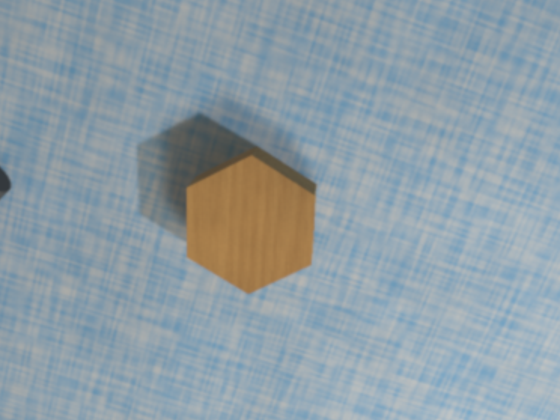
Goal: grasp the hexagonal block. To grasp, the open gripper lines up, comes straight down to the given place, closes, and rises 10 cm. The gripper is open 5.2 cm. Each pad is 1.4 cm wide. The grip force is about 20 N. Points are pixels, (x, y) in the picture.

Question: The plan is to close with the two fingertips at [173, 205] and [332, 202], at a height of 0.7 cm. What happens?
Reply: It's held firmly, and lifts cleanly.
